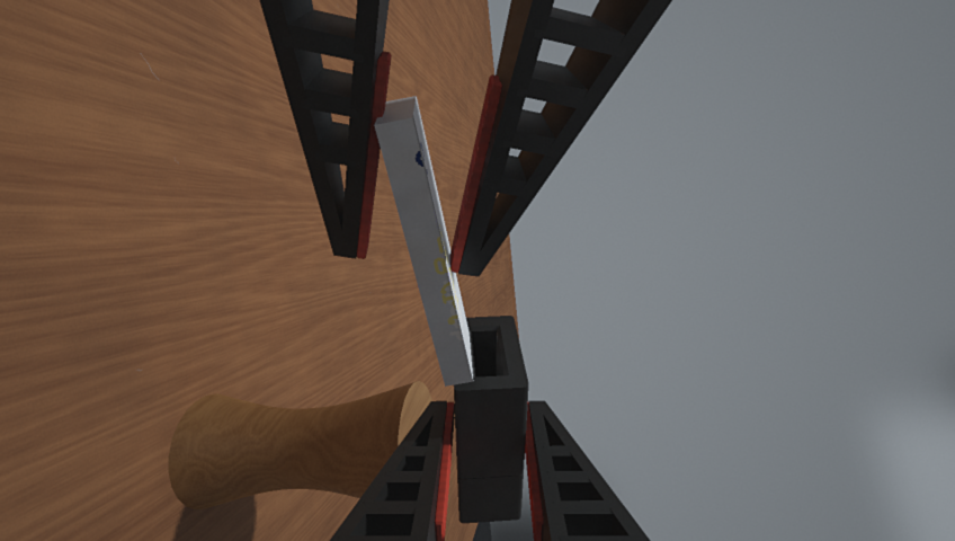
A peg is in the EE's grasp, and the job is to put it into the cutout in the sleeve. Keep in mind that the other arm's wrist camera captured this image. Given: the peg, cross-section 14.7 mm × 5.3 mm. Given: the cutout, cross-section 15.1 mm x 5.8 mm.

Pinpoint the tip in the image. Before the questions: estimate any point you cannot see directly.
[457, 358]
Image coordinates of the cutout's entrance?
[486, 349]
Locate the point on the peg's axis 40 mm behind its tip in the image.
[410, 165]
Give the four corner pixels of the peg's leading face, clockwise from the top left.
[444, 337], [469, 333], [473, 381], [445, 386]
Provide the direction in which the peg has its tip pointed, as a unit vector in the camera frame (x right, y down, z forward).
[0.17, 0.85, 0.50]
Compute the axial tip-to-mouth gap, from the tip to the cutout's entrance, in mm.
3.0 mm
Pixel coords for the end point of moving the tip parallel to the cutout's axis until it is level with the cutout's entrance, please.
[458, 369]
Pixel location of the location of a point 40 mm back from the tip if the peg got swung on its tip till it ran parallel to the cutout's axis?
[451, 160]
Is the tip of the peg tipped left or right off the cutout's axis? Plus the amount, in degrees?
right, 9°
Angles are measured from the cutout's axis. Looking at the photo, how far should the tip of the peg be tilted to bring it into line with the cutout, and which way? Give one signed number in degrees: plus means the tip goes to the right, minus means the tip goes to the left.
-9°
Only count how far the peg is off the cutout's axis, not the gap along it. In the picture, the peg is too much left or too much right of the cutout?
Too much left
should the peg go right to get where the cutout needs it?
yes
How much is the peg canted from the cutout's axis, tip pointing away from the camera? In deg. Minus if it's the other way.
0
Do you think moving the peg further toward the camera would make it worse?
Yes
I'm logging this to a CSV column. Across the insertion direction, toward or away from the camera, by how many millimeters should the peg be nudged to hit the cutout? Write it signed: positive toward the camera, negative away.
-6.2
